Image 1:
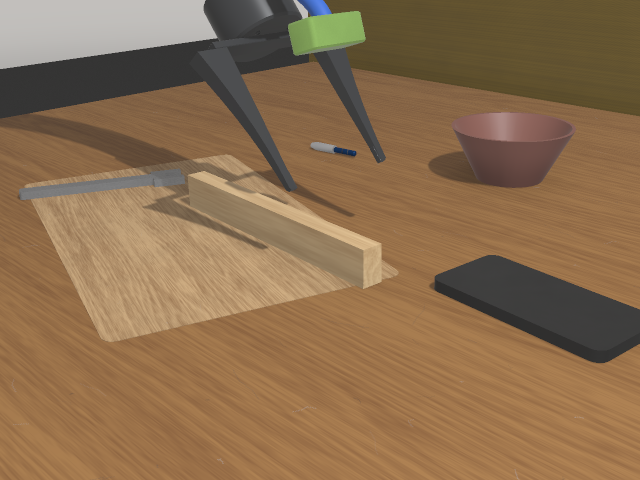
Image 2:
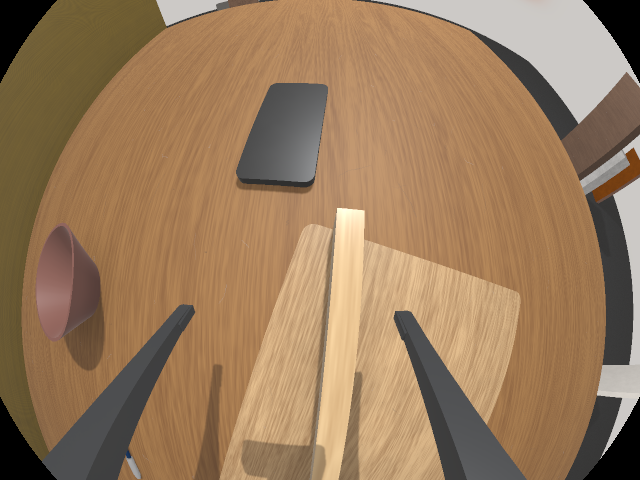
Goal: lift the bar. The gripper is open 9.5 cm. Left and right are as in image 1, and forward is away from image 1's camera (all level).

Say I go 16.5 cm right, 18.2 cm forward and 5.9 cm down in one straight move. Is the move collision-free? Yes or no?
No
